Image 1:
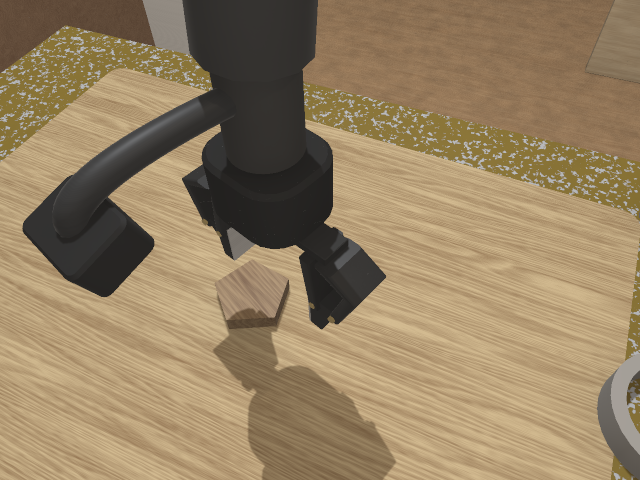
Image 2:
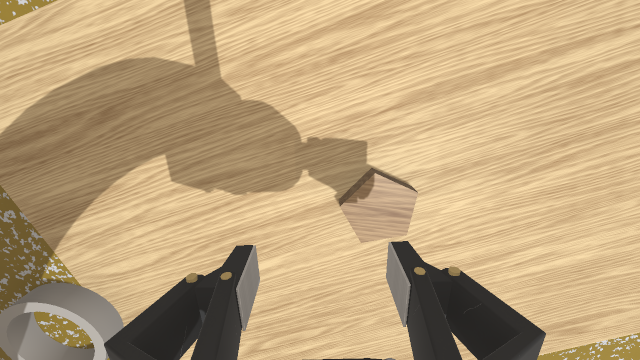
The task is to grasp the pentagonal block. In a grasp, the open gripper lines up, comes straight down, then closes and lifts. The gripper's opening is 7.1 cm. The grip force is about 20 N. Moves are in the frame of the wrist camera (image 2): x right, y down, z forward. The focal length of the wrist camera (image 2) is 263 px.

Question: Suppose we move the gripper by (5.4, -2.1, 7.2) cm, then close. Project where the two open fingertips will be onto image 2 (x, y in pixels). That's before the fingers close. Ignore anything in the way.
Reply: (344, 209) and (430, 207)

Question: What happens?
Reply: A finger hits the pentagonal block on the way in.
